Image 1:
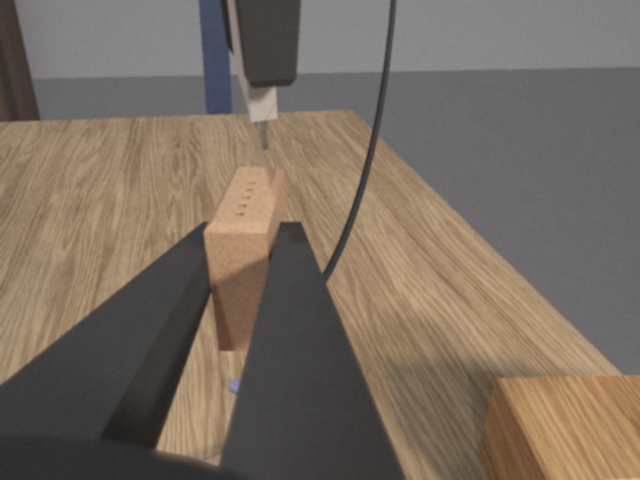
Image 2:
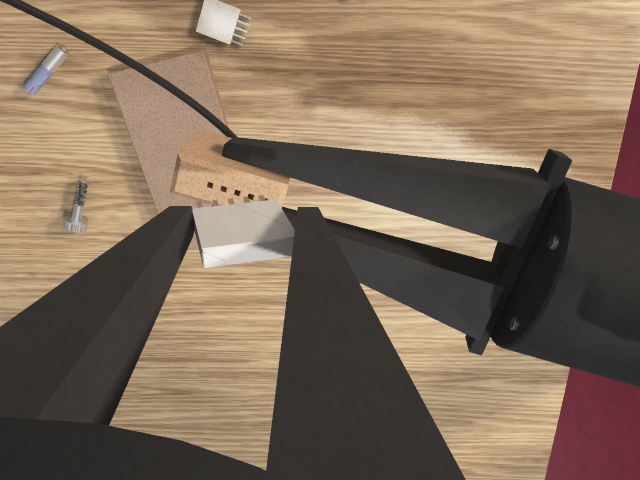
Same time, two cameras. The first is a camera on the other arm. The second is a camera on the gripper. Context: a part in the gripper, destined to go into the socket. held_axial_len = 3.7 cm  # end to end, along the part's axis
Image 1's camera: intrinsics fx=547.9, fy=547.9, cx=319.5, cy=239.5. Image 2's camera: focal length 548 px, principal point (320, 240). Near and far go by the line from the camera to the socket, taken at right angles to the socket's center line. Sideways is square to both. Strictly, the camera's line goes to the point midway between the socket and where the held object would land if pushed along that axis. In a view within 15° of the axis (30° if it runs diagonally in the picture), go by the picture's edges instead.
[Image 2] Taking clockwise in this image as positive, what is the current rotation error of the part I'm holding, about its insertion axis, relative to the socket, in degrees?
-17°
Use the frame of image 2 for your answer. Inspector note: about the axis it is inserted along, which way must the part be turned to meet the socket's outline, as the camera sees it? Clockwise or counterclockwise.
clockwise
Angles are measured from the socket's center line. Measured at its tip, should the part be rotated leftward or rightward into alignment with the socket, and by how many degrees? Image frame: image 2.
Rightward, 17°
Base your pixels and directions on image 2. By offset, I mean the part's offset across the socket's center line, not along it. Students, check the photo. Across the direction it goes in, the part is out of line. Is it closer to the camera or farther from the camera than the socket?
Closer
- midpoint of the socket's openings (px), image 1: (245, 196)
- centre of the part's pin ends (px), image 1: (258, 124)
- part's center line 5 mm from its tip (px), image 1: (256, 107)
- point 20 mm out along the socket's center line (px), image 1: (239, 125)
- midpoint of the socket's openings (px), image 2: (236, 193)
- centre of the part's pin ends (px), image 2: (230, 200)
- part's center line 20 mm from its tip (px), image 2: (241, 226)
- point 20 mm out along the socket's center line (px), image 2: (228, 213)
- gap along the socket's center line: 20.1 mm
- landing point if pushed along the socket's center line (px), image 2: (238, 181)
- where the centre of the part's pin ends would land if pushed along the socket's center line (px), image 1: (262, 196)
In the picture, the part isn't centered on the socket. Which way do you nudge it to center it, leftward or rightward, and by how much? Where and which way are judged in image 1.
Leftward, 4.7 mm
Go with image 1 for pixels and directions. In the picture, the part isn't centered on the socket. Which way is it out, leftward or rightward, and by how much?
Rightward, 4.7 mm
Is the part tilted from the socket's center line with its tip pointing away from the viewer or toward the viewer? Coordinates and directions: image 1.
away
